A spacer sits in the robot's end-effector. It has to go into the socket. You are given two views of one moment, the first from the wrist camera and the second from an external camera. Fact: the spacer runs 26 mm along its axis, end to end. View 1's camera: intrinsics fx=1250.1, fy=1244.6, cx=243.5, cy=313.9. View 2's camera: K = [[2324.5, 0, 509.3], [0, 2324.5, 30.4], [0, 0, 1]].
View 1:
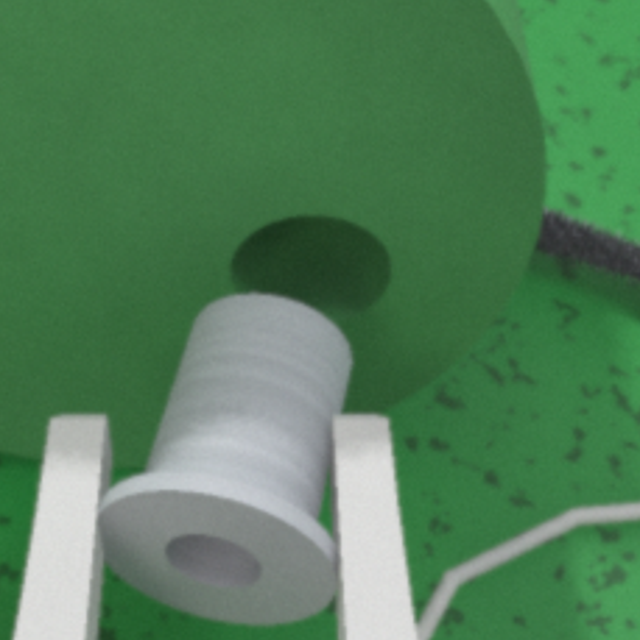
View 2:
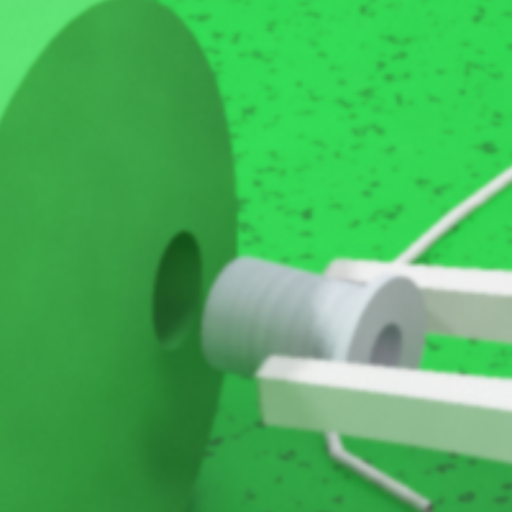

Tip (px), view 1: [271, 349]
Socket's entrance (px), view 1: [310, 272]
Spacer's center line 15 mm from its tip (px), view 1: [240, 462]
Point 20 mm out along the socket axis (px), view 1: [312, 414]
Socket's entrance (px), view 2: [177, 290]
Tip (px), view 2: [235, 313]
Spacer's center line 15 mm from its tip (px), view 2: [319, 336]
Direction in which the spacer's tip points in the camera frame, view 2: [-0.88, -0.17, 0.44]
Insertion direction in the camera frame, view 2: [-0.96, -0.09, 0.28]
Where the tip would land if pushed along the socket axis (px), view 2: [166, 304]
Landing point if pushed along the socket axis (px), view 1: [272, 272]

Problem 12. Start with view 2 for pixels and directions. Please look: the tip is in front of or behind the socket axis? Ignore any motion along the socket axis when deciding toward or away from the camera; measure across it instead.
In front

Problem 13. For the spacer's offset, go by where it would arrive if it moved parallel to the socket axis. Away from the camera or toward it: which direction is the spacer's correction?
Away from the camera.

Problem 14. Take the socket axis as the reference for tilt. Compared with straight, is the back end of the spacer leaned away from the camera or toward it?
Toward the camera

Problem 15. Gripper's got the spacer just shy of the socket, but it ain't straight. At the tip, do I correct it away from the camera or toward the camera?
Toward

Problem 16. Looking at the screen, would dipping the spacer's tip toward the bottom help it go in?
Yes

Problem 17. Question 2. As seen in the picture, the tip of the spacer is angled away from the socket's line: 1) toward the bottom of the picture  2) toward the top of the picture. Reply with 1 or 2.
2

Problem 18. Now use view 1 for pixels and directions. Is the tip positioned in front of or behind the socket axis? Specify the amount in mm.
0.1 mm in front

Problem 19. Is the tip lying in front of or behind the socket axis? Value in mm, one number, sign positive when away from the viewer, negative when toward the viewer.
-0.1
